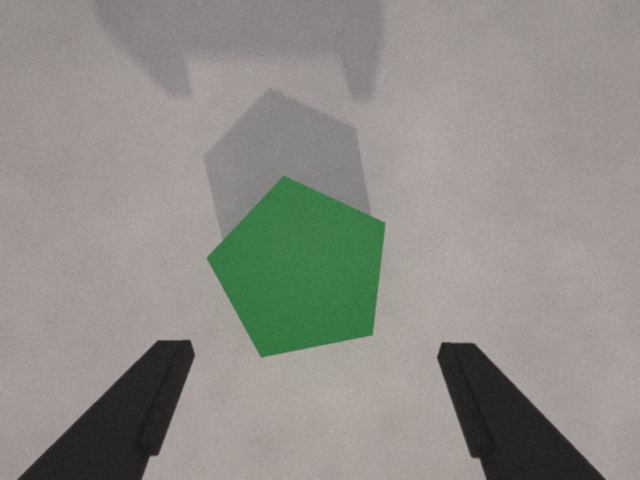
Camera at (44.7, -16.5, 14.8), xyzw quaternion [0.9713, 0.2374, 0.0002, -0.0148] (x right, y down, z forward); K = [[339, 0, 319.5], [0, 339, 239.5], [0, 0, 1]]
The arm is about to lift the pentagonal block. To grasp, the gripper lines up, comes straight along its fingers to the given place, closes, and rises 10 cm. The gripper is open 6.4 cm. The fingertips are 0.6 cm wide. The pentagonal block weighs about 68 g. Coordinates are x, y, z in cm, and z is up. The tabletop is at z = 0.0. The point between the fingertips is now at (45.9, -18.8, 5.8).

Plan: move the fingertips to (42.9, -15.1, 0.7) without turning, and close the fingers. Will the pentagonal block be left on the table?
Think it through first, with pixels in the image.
Open fingertips: (217, 198) and (370, 200)
Their height above the table: 0.7 cm
Way in: a finger hits the pentagonal block at (383, 239).
Answer: Yes
